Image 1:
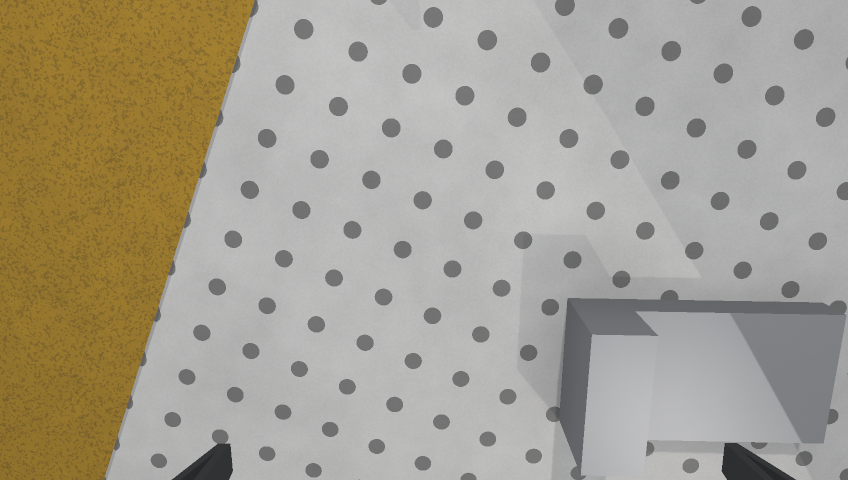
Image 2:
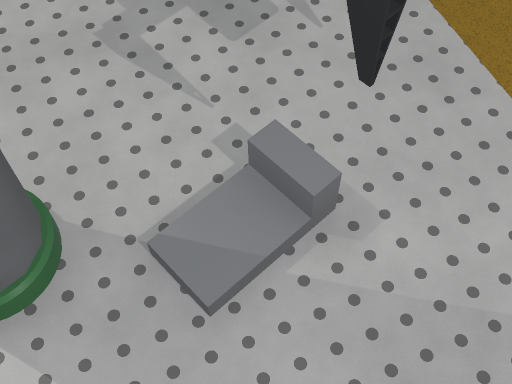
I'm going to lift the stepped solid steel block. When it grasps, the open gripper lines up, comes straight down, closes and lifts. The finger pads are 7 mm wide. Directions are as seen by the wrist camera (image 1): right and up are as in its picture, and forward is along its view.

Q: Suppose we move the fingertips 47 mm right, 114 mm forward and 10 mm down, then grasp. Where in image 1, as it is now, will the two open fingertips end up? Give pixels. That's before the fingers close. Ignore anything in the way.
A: [434, 381] and [699, 381]

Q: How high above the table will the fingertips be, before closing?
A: 23 mm

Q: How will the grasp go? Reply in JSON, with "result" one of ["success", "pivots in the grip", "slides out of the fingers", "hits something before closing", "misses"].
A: {"result": "success"}

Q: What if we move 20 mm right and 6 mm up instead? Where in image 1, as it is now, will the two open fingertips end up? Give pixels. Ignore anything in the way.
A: [320, 431] and [813, 431]

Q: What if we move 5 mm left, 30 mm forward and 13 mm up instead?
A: [249, 369] and [650, 368]

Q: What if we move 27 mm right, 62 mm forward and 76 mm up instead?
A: [375, 151] and [710, 147]

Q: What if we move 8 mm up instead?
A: [231, 421] and [723, 421]
